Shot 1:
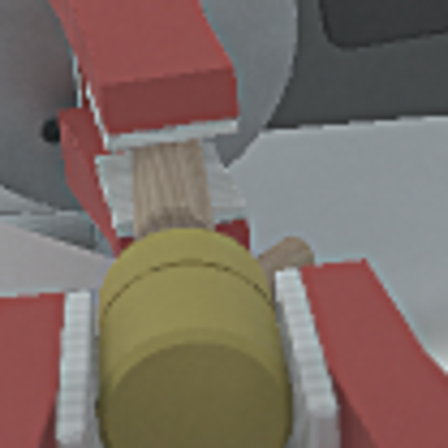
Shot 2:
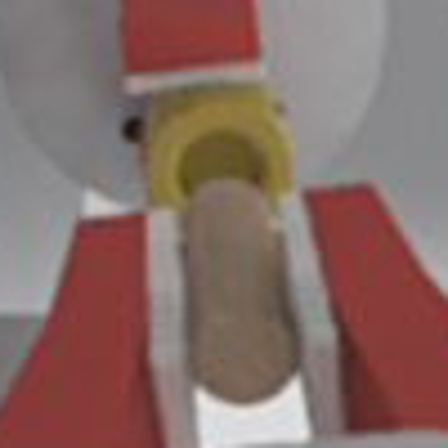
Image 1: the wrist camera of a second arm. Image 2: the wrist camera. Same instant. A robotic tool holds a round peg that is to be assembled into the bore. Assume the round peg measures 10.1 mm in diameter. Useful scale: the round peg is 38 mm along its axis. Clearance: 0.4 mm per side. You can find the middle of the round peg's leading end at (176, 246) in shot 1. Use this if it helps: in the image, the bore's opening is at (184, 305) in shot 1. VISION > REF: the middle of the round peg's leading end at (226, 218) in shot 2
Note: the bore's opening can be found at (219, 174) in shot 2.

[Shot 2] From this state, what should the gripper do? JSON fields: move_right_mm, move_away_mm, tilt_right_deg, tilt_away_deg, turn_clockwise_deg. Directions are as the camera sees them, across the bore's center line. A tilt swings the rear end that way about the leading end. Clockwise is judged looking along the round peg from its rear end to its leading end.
{"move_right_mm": 0.0, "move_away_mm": -0.3, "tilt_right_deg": 0, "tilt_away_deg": 0, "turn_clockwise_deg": 0}
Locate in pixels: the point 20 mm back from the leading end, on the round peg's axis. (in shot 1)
(169, 185)
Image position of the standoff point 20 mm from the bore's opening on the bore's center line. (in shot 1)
(176, 231)
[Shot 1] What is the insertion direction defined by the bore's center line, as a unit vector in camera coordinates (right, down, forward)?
[0.01, 0.34, -0.94]
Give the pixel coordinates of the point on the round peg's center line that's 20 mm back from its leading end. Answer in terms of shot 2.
(234, 284)
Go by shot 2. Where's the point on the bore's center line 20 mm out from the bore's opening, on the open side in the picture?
(227, 229)
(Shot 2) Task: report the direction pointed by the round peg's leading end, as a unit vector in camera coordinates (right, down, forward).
[-0.04, -0.19, 0.98]
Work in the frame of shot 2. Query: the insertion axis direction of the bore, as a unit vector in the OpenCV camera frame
[-0.05, -0.18, 0.98]
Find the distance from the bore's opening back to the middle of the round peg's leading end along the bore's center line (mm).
15.5
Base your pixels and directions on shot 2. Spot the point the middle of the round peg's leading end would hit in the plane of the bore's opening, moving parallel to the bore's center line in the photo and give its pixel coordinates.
(220, 177)
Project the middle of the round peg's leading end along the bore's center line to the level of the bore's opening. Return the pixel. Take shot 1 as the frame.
(182, 305)
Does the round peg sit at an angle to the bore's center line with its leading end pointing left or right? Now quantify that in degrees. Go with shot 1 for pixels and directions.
0 degrees
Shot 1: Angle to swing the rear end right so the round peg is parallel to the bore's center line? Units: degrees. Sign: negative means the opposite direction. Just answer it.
0
